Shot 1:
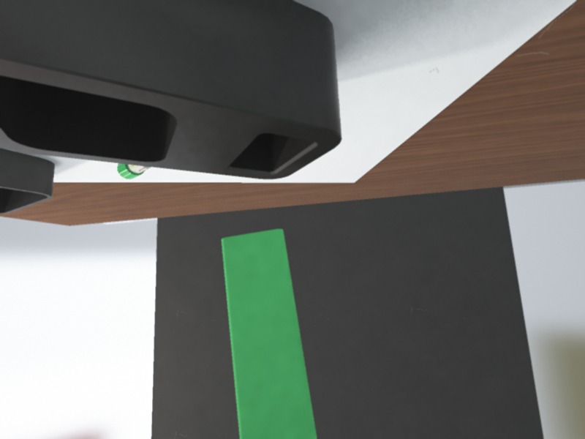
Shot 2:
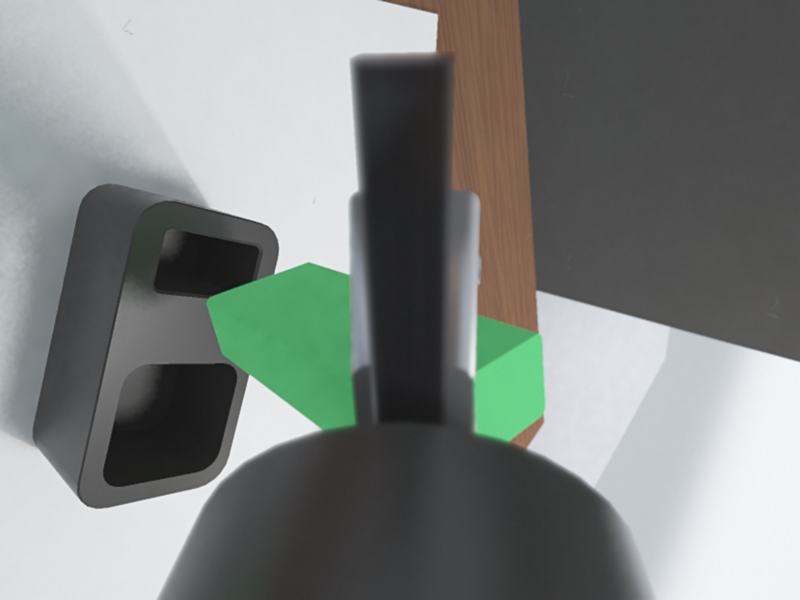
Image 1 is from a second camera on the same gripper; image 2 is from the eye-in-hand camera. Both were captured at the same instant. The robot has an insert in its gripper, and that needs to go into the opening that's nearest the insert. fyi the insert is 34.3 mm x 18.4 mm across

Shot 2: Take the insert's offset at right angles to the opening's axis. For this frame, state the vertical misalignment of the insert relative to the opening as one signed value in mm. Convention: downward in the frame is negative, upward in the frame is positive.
-4.5 mm
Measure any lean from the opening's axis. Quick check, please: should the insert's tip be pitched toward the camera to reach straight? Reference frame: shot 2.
Yes
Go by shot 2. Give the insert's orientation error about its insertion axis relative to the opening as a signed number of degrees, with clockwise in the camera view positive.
-29°
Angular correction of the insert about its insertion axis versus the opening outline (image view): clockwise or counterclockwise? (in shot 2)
clockwise
